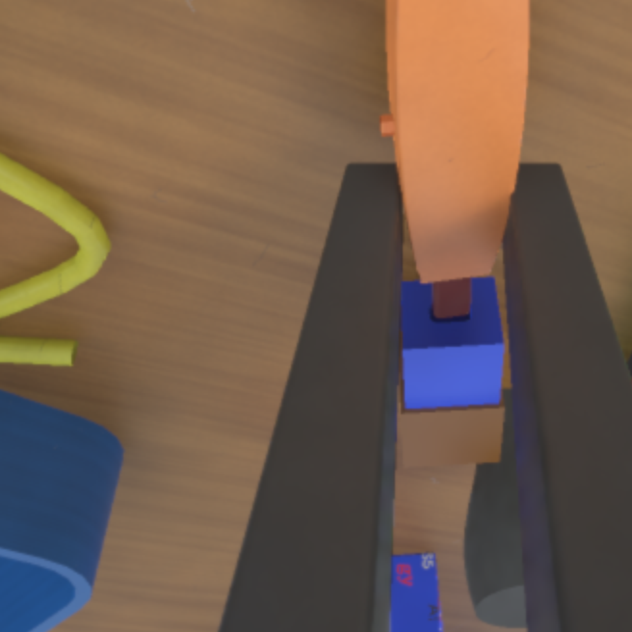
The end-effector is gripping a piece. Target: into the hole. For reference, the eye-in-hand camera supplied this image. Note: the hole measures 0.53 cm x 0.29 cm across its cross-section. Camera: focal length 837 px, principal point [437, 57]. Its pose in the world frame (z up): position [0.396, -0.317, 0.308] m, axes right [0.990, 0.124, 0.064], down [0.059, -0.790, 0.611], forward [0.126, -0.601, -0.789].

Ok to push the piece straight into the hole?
Not yet. Twist the piece 6° clockwise, as seen from its back end. Then push it straight in.

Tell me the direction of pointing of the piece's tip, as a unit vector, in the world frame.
[0.13, -0.99, 0.00]

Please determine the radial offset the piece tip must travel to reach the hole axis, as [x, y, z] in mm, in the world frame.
[-0.1, 0.0, 0.0]

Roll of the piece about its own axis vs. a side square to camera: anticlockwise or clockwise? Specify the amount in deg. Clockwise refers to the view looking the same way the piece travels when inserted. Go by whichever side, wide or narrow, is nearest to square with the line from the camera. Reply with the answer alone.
anticlockwise, 11°
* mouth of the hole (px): [450, 311]
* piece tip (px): [451, 308]
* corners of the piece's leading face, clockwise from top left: [431, 303], [467, 298], [471, 314], [434, 319]
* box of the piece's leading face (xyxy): [431, 298, 471, 319]
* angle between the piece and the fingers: 90°
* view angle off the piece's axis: 36°
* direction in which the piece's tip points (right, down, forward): [0.00, 0.79, 0.61]

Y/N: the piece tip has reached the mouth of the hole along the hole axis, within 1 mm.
yes
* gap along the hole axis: 0.6 mm
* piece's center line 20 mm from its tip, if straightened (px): [453, 208]
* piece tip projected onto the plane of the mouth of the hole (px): [451, 311]
